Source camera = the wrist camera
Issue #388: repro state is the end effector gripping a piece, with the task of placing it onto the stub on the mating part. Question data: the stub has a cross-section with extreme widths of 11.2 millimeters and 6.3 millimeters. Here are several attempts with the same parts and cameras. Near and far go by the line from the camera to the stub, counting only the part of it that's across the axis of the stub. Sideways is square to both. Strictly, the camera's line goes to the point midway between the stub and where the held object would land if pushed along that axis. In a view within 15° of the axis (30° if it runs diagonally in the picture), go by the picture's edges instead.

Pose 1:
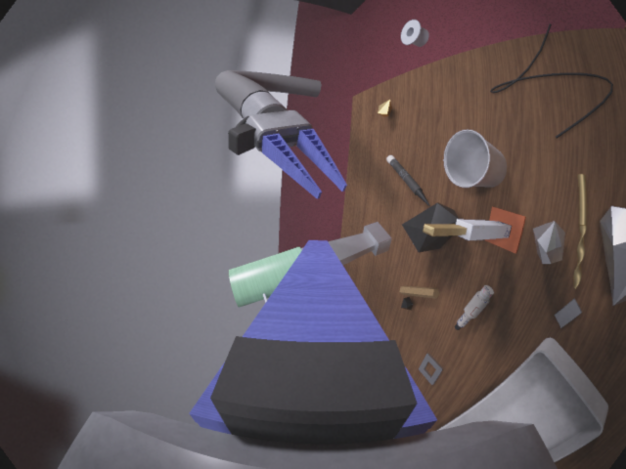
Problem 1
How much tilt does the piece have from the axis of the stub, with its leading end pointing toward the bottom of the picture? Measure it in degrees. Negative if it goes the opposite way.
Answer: -16

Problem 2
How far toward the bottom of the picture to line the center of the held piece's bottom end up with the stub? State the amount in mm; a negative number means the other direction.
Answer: -4

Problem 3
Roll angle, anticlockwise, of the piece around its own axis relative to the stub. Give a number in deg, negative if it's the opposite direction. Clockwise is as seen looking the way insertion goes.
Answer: -26

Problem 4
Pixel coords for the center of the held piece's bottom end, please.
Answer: (383, 236)

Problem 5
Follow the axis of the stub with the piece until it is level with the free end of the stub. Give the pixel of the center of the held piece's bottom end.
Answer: (430, 234)

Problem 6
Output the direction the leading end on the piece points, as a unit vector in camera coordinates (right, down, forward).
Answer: [0.92, -0.30, 0.24]

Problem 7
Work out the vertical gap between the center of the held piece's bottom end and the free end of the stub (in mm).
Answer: 45 mm

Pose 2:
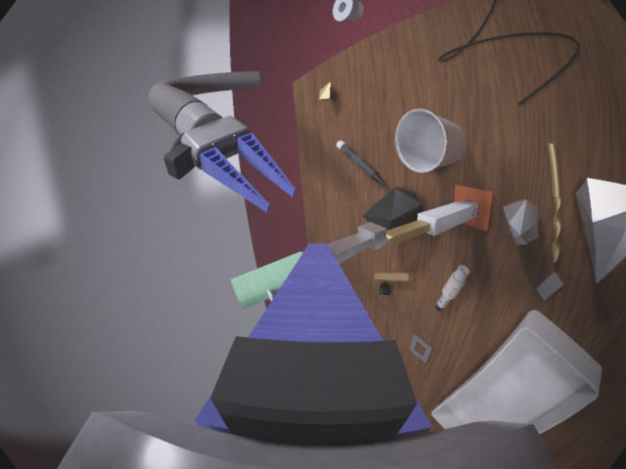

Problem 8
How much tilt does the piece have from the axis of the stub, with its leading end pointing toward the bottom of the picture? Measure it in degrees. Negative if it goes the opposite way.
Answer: -5

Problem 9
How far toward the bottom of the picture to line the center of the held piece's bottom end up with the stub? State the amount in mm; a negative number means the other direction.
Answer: 6

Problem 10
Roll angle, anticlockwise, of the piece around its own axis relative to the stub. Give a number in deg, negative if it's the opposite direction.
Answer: 0

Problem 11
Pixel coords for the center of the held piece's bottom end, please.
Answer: (378, 232)

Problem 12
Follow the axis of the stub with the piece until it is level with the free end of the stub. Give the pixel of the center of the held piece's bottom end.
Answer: (385, 230)

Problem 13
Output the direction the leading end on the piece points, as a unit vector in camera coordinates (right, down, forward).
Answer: [0.87, -0.34, 0.36]

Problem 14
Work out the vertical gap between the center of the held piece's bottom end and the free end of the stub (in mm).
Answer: 7 mm

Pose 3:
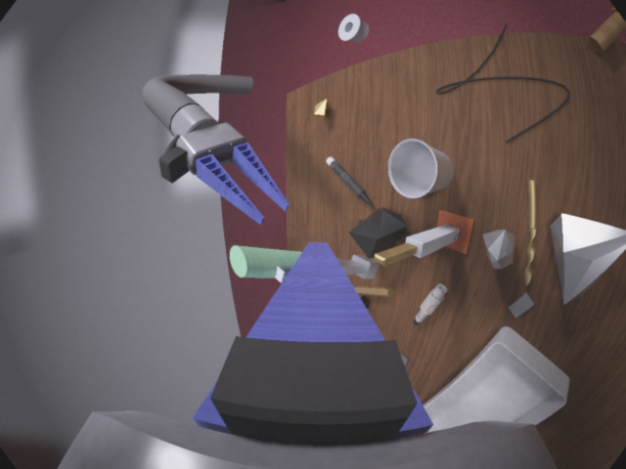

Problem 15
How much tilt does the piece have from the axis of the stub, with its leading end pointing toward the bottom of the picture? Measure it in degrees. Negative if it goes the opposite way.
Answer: 13

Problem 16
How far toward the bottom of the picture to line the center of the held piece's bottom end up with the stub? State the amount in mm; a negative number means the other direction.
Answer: -2

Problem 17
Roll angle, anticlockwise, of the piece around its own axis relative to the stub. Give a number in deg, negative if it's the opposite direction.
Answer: 1

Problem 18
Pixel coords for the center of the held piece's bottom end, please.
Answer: (368, 266)

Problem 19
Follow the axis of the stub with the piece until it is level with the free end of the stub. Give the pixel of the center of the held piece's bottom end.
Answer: (381, 262)

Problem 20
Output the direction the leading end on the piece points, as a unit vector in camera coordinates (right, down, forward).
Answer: [0.78, 0.12, 0.62]

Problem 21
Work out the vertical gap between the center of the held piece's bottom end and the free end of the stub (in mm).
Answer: 14 mm

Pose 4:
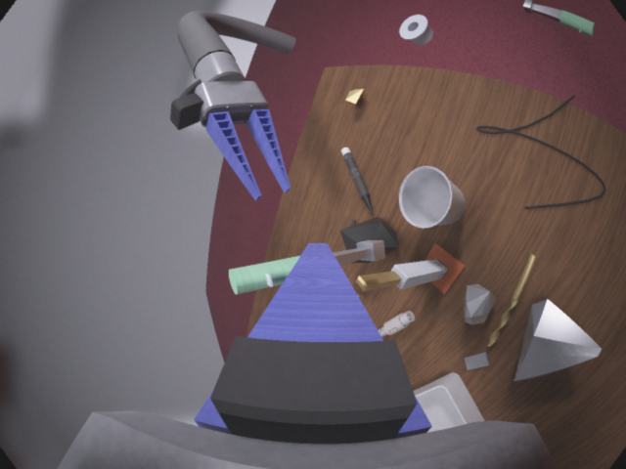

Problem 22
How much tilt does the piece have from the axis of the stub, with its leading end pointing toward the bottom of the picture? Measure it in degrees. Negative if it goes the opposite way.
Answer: -9

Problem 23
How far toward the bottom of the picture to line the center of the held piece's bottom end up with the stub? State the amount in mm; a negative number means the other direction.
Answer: 24

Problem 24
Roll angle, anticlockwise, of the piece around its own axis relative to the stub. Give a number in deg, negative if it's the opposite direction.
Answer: 34

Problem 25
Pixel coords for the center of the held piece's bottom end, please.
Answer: (376, 249)

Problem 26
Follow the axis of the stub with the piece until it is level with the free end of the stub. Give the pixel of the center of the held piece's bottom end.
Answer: (378, 249)

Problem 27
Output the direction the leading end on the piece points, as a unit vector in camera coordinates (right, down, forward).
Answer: [0.87, -0.14, 0.47]

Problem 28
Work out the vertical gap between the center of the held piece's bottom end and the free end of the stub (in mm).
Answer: 3 mm

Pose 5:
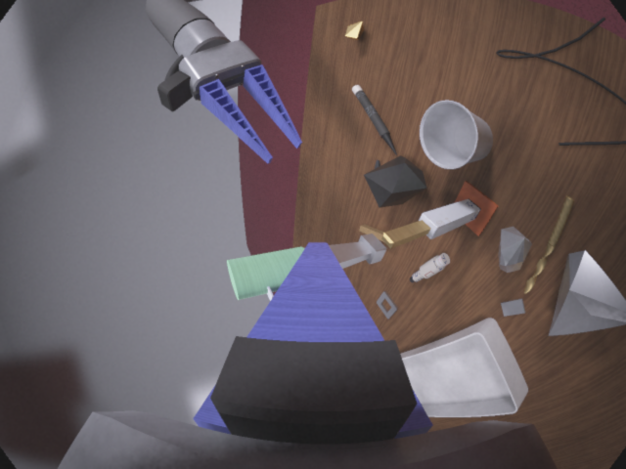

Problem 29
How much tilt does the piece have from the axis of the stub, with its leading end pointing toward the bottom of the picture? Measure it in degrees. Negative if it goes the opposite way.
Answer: 4

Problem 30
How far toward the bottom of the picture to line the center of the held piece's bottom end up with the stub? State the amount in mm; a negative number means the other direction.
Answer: -2

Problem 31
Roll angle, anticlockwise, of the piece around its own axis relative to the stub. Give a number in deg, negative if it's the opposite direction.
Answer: 3

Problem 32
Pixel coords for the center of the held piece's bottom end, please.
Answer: (376, 247)

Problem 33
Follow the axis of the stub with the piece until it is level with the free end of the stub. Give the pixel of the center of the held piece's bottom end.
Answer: (387, 243)

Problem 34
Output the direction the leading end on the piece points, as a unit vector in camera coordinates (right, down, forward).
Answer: [0.87, -0.14, 0.47]

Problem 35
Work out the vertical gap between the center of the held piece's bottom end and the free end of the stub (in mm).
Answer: 10 mm

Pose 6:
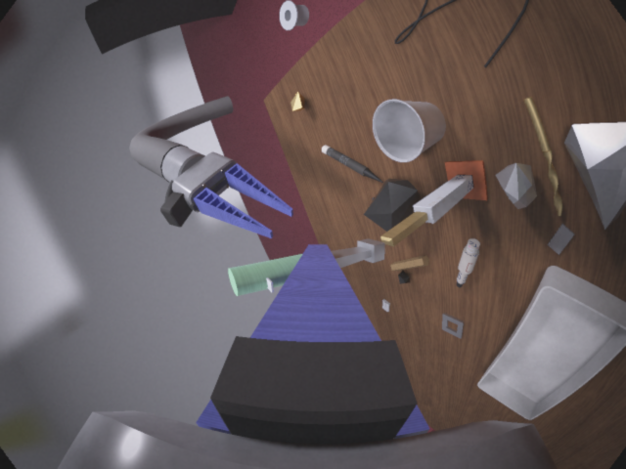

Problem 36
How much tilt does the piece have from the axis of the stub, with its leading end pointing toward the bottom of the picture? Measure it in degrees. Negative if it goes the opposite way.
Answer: 15

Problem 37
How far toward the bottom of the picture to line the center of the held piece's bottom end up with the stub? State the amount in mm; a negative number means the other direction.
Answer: 0

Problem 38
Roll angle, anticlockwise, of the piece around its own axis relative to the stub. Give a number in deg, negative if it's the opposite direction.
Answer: 0

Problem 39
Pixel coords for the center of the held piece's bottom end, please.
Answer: (376, 248)

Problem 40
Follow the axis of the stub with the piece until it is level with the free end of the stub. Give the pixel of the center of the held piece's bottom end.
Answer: (385, 242)

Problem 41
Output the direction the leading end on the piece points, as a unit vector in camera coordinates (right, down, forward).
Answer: [0.87, -0.14, 0.47]

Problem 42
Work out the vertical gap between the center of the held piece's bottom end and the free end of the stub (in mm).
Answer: 10 mm

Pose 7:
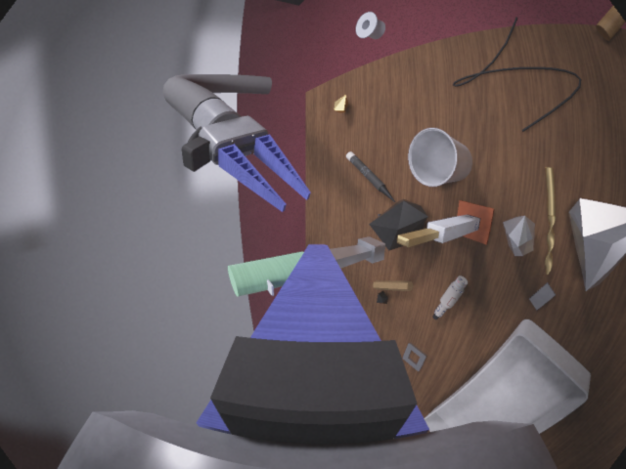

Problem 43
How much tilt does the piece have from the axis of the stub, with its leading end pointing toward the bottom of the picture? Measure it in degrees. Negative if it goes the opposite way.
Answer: 0

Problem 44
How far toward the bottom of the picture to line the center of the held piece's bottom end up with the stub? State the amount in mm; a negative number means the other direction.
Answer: 0

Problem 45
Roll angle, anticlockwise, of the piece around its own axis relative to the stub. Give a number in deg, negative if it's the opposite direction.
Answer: 0

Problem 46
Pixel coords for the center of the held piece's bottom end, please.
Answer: (376, 248)

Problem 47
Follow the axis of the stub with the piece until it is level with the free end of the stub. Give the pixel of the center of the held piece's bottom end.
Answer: (401, 241)

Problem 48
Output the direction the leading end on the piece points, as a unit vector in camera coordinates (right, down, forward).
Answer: [0.87, -0.14, 0.47]

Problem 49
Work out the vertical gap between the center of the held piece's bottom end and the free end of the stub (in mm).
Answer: 27 mm

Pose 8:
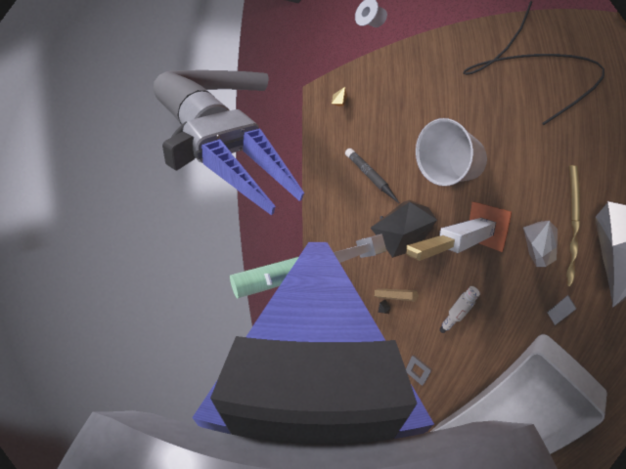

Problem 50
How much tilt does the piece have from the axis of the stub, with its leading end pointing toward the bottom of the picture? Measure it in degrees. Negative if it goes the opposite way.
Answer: -3

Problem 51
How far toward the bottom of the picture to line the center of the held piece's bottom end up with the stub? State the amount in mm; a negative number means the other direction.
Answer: 12

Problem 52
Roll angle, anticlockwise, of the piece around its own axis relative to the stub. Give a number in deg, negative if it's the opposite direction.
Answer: 27

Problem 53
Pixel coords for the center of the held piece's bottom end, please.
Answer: (376, 244)

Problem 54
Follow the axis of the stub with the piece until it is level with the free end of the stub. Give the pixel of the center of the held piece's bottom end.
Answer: (381, 243)

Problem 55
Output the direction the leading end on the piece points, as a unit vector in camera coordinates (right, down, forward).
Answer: [0.87, -0.21, 0.45]

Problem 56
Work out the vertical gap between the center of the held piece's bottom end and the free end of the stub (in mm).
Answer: 5 mm
